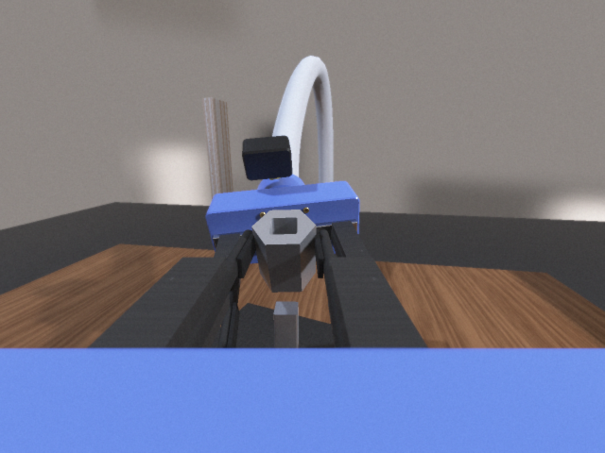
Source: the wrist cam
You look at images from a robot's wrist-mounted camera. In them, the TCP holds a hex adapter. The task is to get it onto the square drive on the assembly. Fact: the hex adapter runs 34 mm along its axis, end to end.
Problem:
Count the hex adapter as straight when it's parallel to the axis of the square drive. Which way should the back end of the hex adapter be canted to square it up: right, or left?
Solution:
It should be canted right.
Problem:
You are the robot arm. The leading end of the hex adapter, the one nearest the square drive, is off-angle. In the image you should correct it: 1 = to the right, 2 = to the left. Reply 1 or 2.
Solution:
2
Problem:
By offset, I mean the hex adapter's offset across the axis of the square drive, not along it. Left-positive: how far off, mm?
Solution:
-1.2 mm
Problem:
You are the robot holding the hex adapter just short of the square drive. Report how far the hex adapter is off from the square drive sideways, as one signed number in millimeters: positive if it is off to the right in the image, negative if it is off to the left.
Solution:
+1.2 mm
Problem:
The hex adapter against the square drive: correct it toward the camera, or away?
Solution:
toward the camera
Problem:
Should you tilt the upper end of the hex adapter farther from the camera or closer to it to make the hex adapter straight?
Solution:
farther
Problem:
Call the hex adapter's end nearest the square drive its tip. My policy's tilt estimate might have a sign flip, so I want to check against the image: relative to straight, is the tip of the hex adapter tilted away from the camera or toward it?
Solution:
The tip is tilted away from the camera.
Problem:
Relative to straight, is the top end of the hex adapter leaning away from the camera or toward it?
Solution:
It leans 21.3 degrees toward the camera.
